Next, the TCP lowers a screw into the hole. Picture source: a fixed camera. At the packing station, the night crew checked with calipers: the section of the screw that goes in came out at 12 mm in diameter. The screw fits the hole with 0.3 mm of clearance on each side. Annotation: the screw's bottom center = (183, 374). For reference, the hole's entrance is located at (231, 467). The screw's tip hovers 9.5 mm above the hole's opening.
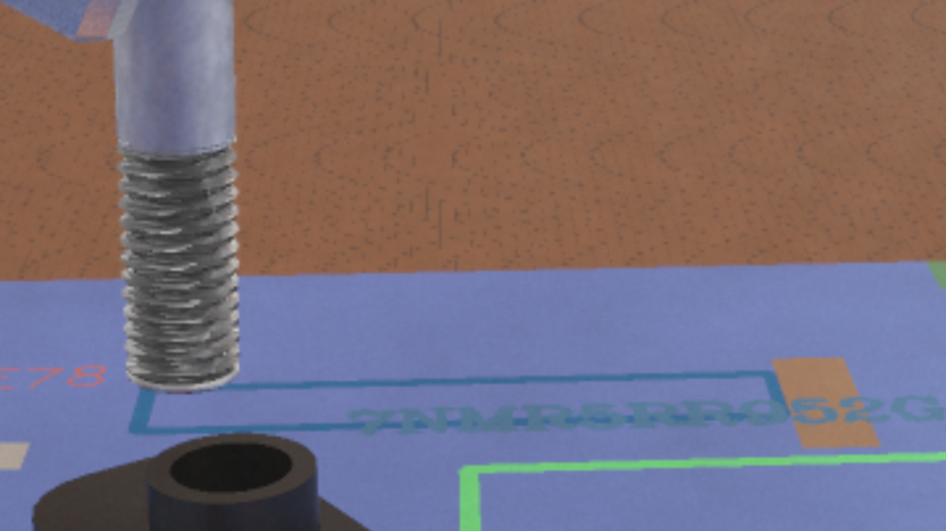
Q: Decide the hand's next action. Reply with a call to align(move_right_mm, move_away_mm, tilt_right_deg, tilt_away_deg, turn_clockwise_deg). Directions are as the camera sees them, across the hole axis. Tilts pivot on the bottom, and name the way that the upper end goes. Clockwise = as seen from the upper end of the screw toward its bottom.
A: align(4.3, -3.0, -2, 0, 0)

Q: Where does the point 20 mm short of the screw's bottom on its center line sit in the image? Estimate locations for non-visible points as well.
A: (178, 188)

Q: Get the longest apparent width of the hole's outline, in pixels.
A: 123

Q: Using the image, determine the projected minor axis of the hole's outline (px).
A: 50

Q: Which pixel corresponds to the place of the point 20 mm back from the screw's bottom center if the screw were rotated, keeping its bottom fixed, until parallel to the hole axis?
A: (170, 189)
